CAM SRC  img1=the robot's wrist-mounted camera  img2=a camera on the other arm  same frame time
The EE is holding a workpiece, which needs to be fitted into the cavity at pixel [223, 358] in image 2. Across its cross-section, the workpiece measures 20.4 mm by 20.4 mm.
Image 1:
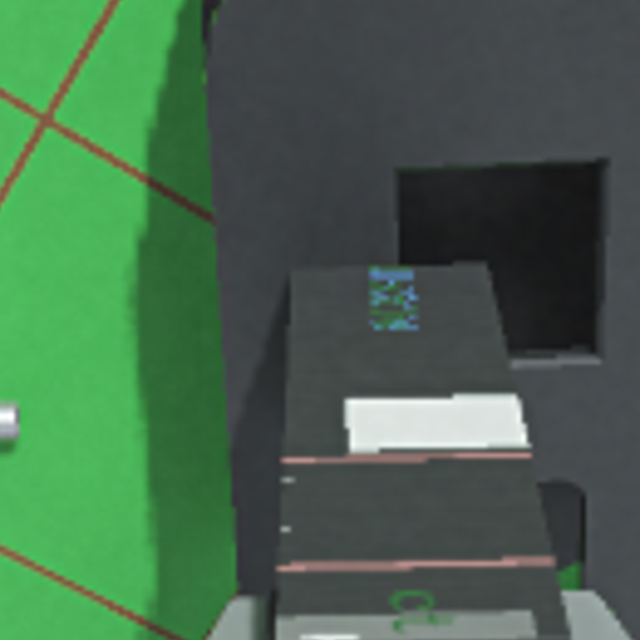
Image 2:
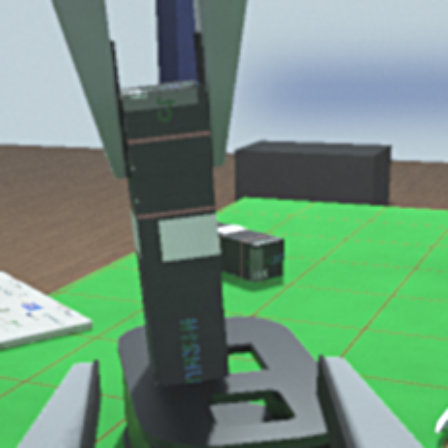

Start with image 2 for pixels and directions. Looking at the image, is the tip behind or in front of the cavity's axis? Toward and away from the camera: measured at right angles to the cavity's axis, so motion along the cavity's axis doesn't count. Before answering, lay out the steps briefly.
Image 2: tip at (188, 368), cavity at (223, 358)
Image 1: tip at (390, 357), cavity at (499, 269)
Let g be the gap along the axis, d the offset away from image 2's camera, and s the offset to the right in image 2
s ≈ -10.3 mm
In image 2 it looks -2.7 mm out along the axis: 0.93 g + 0.37 d + 0.01 s = -2.7
In image 1 it looks 3.5 mm out along the axis: 0.36 g - 0.78 d + 0.51 s = 3.5
Solving: g = 1.4 mm, d = -10.6 mm
So: in front

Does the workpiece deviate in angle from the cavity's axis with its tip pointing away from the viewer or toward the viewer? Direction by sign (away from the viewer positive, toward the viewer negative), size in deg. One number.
1

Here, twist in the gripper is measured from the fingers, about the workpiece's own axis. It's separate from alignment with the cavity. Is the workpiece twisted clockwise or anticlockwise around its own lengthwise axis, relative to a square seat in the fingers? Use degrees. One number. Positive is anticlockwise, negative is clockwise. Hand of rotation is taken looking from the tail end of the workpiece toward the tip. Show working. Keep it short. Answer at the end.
Across its tip, its midline runs from (152, 373) to (223, 363)
Square in the fingers, that would run from (152, 373) to (223, 363)
So it's rolled about 0°
So: 0

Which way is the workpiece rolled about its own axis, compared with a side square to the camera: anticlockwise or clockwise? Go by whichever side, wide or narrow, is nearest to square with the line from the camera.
anticlockwise
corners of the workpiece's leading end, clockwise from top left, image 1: (291, 267), (487, 263), (484, 442), (298, 446)
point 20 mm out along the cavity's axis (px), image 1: (530, 336)
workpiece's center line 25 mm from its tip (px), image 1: (398, 454)
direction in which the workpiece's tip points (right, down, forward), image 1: [-0.02, -0.48, 0.88]
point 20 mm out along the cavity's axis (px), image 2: (222, 294)
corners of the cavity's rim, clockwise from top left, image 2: (181, 349), (250, 343), (267, 368), (193, 375)
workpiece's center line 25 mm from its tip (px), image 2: (179, 285)
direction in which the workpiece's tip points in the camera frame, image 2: [0.09, 0.92, 0.37]
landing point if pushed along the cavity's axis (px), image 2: (188, 373)
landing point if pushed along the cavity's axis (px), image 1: (389, 352)

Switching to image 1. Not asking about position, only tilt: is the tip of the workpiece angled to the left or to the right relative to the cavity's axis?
right

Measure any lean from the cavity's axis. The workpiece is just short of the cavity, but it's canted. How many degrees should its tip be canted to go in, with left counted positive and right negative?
+4°
